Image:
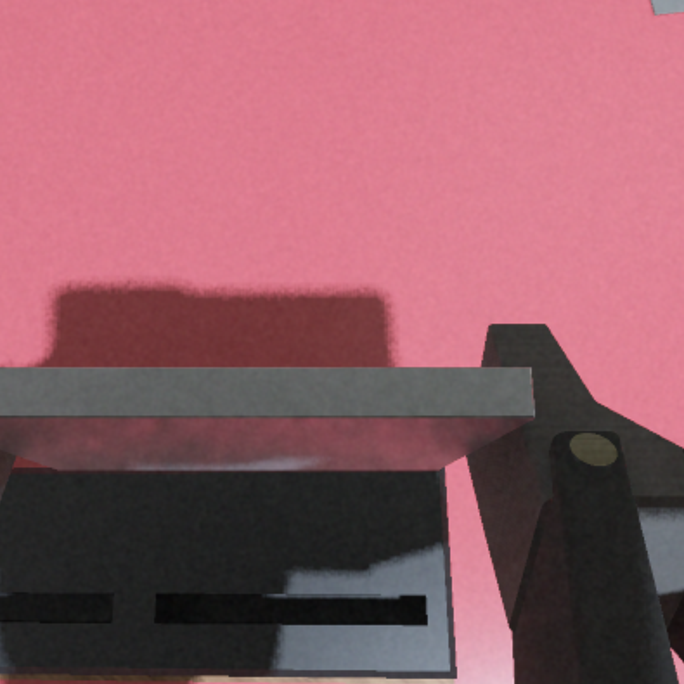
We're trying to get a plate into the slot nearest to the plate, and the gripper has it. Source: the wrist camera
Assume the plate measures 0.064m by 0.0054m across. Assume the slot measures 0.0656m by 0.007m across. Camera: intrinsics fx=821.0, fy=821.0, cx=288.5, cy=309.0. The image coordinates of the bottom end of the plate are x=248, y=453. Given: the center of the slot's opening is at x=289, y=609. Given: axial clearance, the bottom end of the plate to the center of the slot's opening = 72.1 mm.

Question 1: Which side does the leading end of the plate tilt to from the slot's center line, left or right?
Left
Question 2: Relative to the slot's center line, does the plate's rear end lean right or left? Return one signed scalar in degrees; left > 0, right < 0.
-4
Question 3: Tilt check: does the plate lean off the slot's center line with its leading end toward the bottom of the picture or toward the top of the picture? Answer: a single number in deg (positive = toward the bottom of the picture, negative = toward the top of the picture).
-3
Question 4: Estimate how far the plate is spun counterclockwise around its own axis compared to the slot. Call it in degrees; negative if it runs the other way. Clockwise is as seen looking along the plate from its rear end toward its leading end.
0
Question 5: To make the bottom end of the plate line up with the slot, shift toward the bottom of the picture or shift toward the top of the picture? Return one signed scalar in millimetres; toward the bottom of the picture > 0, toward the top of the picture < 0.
25.4
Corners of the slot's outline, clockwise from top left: x=155, y=593, x=426, y=594, x=427, y=625, x=154, y=623
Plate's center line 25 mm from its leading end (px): x=240, y=433
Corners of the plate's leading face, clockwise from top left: x=60, y=437, x=437, y=437, x=439, y=469, x=57, y=469
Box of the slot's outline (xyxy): [154, 593, 427, 625]
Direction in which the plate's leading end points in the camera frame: [0.00, 0.28, 0.96]
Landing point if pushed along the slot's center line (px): x=279, y=501
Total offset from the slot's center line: 25.6 mm
